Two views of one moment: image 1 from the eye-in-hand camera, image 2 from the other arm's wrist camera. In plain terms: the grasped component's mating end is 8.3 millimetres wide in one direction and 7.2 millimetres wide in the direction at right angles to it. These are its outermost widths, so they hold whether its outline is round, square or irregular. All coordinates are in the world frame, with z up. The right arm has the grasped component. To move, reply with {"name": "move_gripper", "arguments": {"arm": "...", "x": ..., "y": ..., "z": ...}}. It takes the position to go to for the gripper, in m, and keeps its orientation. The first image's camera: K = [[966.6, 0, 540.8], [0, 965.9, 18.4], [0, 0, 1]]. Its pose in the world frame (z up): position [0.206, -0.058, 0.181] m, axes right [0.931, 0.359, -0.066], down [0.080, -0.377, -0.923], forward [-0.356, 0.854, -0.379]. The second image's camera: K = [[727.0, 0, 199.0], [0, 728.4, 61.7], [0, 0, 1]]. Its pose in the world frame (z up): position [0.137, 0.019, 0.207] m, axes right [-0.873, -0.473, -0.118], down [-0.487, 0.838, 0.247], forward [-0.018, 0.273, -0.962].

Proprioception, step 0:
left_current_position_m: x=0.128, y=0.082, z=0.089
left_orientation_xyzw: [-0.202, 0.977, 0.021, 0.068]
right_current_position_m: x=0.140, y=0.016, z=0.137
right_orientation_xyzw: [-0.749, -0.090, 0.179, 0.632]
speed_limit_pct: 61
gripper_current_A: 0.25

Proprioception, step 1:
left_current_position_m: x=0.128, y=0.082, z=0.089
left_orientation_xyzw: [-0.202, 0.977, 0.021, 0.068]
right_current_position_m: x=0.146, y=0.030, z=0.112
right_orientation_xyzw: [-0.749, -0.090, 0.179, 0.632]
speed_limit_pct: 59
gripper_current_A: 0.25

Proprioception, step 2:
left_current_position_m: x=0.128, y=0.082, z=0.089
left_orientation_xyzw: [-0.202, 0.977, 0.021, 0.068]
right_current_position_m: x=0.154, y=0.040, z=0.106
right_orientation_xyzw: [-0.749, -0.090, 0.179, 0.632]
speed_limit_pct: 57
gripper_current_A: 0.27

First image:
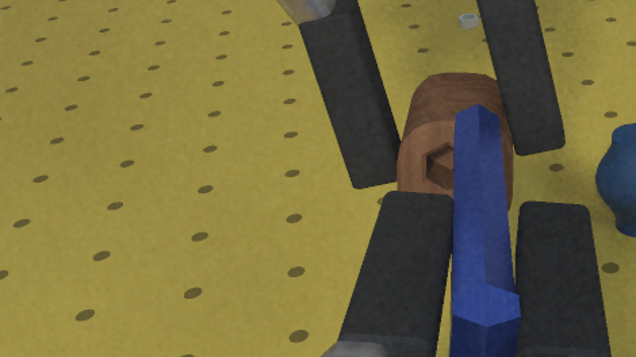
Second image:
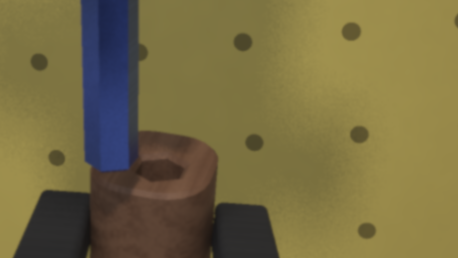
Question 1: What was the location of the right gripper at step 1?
x=0.146, y=0.030, z=0.112
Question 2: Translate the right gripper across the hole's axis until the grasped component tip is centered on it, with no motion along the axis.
{"name": "move_gripper", "arguments": {"arm": "right", "x": 0.149, "y": 0.036, "z": 0.096}}
